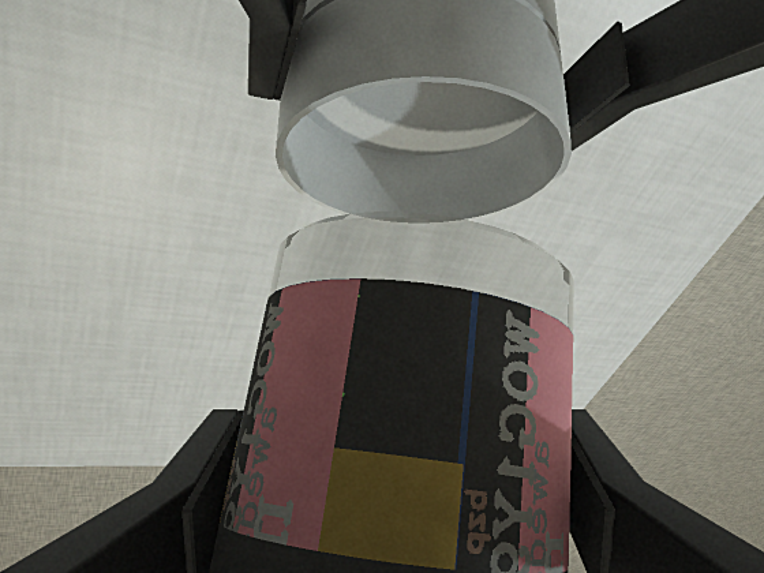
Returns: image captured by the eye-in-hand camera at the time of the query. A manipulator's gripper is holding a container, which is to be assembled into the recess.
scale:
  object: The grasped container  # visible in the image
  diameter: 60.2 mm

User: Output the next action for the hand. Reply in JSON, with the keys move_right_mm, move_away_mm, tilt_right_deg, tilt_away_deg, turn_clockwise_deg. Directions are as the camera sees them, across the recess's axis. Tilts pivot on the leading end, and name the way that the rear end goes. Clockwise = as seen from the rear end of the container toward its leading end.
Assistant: {"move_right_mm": -0.2, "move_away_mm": 5.0, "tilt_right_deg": 7, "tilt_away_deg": 0, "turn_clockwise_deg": 0}
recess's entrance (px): (422, 167)
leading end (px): (424, 270)
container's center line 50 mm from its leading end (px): (393, 533)
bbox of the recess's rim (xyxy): [282, 82, 563, 222]
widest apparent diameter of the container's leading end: 275 px
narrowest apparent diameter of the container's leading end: 93 px
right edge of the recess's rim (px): (561, 165)
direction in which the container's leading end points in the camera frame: [0.12, -0.93, 0.36]
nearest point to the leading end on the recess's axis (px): (424, 278)
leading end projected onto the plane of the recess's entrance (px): (423, 156)
